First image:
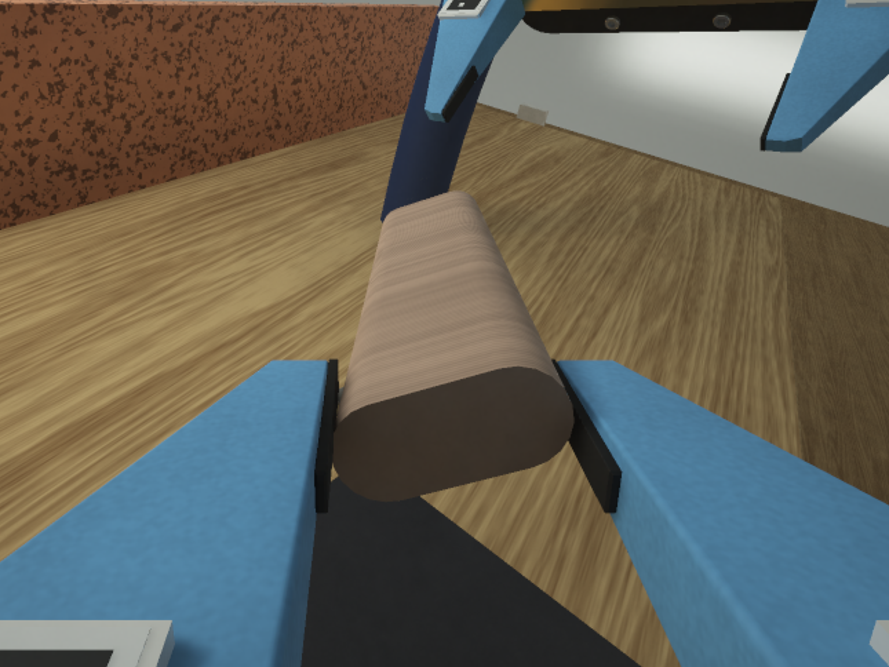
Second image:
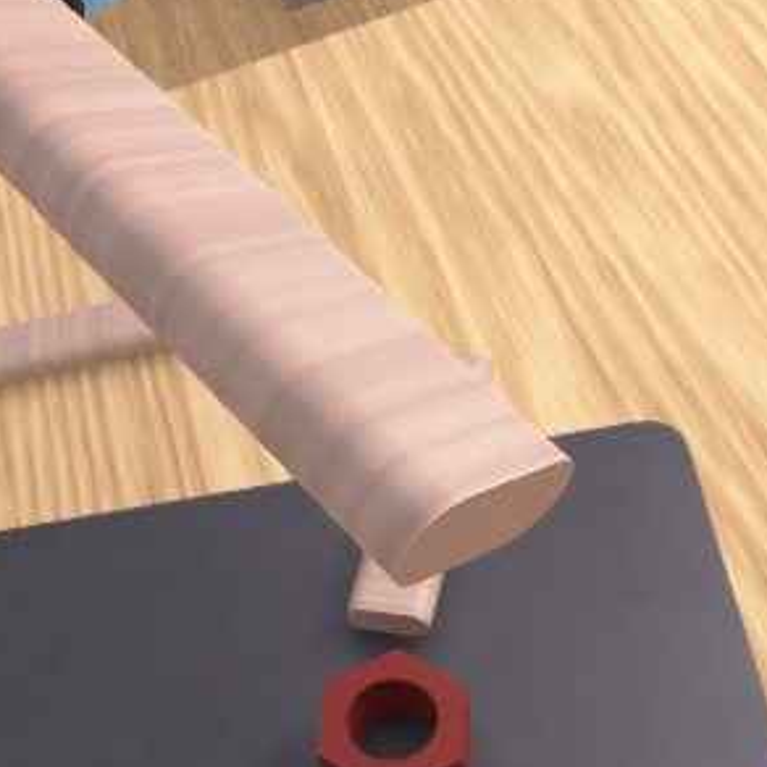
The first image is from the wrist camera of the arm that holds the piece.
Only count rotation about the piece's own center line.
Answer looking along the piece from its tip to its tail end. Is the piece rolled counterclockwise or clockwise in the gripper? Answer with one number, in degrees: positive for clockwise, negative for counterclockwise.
+19

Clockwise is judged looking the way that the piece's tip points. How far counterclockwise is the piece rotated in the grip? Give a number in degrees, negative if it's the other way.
+19
